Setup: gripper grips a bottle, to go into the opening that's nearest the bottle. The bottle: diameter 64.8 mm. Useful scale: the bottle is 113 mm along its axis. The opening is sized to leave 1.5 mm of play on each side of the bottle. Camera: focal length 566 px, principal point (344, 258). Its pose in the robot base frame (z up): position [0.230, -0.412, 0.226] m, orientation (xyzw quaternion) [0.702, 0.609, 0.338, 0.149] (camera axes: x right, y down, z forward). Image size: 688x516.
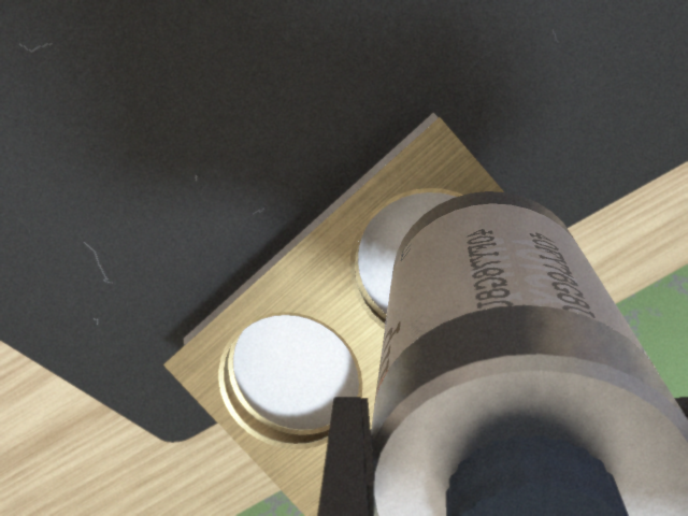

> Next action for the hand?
Tilt the bottle's rear end 11° toward the top of the picture, pivoting on its leading end. Move the bottle 18.9 mm left and 9.2 mm toward the bottom of the picture. Then push it straight in.

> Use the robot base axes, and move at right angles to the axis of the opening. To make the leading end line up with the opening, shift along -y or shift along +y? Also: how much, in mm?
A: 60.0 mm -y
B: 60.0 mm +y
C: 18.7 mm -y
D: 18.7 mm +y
C

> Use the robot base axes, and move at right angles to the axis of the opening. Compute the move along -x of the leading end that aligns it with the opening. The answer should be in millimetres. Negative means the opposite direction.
-8.8

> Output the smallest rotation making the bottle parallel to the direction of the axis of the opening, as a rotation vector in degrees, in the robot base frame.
[1, -10, -5]

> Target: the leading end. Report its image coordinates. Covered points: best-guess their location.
(484, 277)

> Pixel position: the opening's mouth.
(429, 268)

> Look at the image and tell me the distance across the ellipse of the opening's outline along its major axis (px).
153 px

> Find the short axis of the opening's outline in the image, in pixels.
146 px

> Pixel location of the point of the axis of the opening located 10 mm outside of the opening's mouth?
(429, 273)

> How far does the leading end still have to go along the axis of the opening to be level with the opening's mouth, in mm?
Hard to tell from nearly end-on: probably 43 to 70 mm. A look from the side would settle it.

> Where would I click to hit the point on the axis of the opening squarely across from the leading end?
(429, 300)

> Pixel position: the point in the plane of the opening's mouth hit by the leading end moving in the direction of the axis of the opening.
(473, 249)

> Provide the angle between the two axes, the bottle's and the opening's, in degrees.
11°
